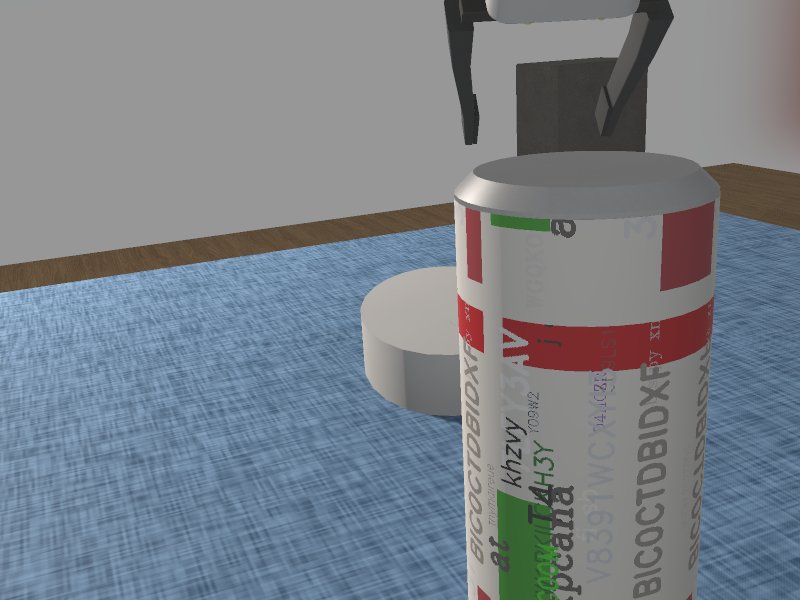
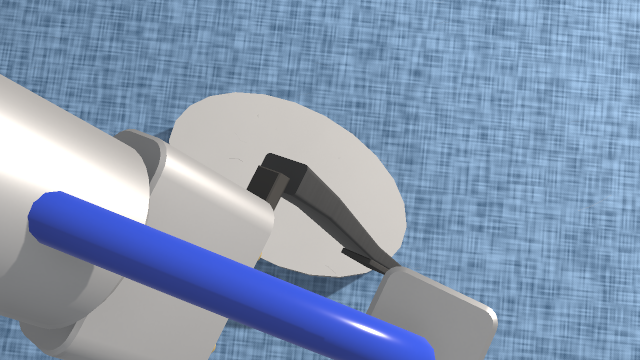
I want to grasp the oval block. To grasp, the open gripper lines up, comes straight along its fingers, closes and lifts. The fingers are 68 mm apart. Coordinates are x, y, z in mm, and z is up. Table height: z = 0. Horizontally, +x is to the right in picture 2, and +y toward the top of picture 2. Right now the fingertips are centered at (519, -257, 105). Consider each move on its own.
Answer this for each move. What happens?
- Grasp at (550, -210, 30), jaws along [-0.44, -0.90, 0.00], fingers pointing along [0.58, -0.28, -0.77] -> It slips out as the fingers close.
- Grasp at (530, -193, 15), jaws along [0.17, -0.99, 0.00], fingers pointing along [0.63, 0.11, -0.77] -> A finger hits the oval block on the way in.
